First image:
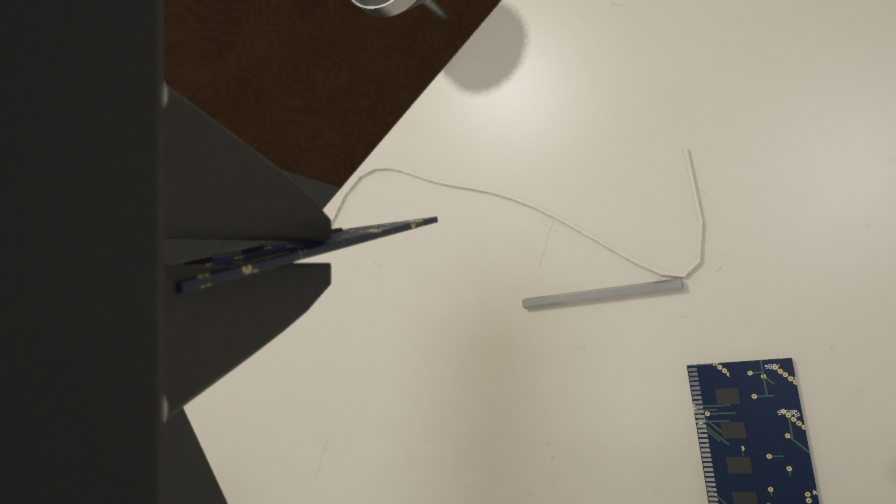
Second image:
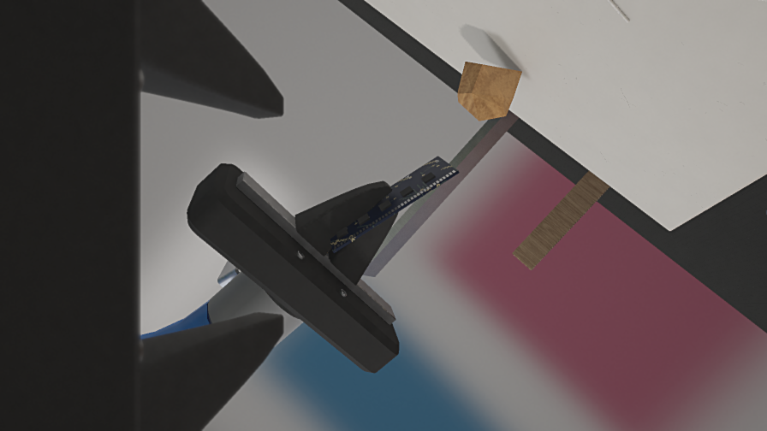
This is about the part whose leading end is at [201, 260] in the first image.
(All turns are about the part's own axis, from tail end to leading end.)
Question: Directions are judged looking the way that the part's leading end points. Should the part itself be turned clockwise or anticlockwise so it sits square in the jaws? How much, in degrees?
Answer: Clockwise, 10°
